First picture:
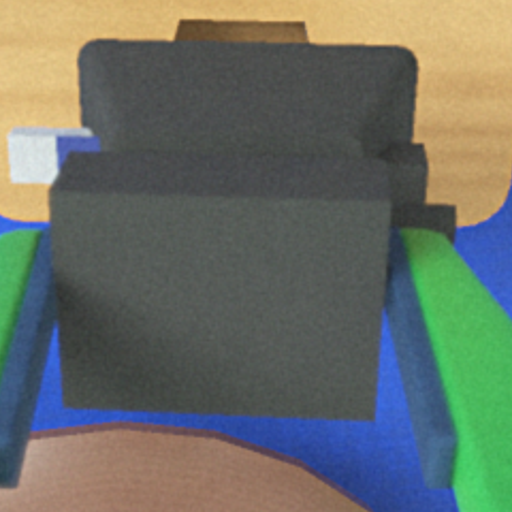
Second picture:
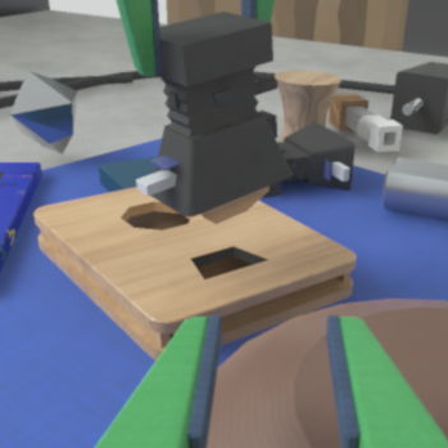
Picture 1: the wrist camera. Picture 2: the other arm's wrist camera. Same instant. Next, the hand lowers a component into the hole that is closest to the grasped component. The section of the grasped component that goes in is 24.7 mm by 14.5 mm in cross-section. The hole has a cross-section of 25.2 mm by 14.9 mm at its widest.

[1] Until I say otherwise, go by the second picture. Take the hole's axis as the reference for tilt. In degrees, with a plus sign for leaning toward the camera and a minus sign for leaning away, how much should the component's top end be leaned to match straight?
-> -4.5°
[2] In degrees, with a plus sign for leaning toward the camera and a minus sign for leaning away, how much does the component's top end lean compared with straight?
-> +4.5°
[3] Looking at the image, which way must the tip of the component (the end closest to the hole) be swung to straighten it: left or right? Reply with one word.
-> left
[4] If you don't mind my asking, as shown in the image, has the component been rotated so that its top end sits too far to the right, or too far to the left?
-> Its top end sits 5.9° too far to the left.
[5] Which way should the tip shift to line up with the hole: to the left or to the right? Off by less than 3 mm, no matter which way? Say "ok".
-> ok
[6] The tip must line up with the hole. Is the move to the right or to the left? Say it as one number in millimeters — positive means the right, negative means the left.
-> -0.1
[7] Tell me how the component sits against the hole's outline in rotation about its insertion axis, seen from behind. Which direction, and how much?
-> Counterclockwise, 2.0 degrees
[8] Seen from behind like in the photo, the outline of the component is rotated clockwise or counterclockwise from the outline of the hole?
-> counterclockwise
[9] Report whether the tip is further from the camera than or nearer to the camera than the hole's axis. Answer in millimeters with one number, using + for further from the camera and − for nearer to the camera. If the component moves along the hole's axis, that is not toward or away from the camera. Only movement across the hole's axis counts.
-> 0.1
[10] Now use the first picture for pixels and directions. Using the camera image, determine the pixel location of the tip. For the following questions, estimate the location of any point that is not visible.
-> (249, 110)
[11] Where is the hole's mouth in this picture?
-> (240, 73)
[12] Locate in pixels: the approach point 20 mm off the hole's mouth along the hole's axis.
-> (251, 120)
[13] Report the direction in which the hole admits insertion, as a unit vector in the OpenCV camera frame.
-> [-0.06, -0.45, 0.89]
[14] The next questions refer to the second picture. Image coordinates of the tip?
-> (225, 213)
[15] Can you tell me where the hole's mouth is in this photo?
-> (224, 260)
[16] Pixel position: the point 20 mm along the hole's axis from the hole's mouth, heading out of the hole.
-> (224, 202)
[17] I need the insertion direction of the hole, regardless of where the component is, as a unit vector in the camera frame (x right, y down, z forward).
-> [-0.04, 0.83, 0.56]
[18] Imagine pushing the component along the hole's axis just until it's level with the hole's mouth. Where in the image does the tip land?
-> (225, 260)
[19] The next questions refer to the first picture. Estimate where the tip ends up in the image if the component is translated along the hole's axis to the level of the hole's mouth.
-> (240, 73)
